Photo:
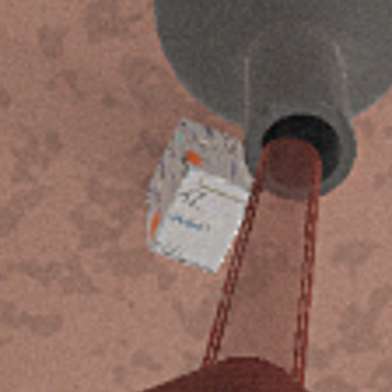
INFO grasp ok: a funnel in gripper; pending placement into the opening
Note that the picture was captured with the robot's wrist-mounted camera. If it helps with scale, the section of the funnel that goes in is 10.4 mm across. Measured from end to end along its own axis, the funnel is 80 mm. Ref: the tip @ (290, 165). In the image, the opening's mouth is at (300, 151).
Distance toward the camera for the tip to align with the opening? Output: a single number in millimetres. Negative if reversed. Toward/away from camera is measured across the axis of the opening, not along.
-3

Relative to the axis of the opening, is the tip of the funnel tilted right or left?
right

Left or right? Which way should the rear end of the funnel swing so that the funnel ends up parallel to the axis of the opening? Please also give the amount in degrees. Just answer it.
right, 6.5°

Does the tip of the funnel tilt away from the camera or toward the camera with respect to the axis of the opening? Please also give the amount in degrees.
toward, 2.3°

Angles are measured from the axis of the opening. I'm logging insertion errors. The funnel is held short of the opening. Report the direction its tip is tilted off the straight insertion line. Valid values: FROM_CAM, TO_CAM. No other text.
TO_CAM

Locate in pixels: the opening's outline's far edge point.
(302, 187)

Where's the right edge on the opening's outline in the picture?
(341, 148)

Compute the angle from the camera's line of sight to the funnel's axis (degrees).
28.6°

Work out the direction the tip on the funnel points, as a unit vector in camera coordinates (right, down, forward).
[0.09, -0.45, 0.89]

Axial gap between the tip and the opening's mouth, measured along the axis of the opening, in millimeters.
10 mm

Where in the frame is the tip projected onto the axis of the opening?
(302, 182)

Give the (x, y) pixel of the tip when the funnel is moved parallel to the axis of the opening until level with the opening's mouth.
(288, 135)

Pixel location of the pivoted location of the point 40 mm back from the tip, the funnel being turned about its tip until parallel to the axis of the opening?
(300, 337)
